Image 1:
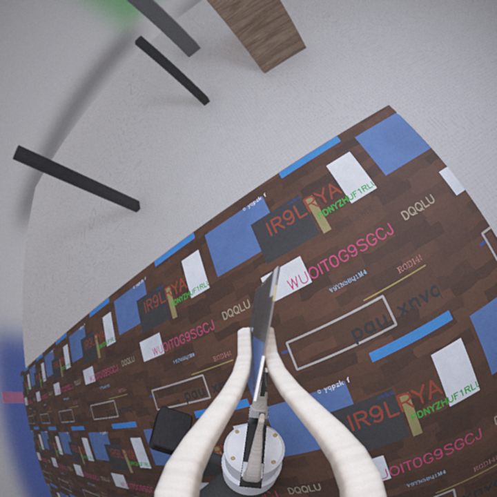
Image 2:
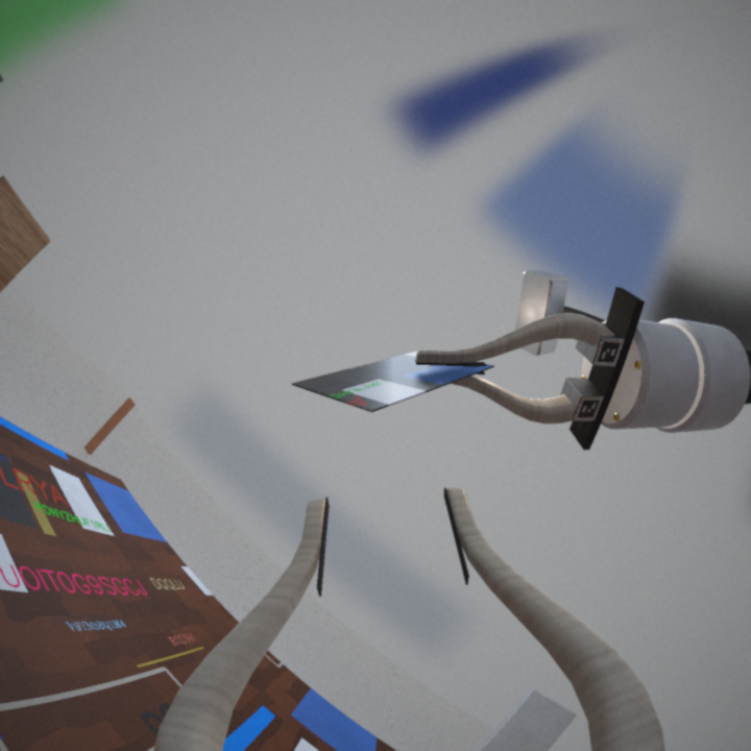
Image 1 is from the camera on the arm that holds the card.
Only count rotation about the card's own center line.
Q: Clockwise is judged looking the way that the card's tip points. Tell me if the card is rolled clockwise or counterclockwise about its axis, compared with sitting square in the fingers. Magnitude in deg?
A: Clockwise, 15°
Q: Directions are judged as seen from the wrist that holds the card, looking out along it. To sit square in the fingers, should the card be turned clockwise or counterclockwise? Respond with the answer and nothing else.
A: Counterclockwise
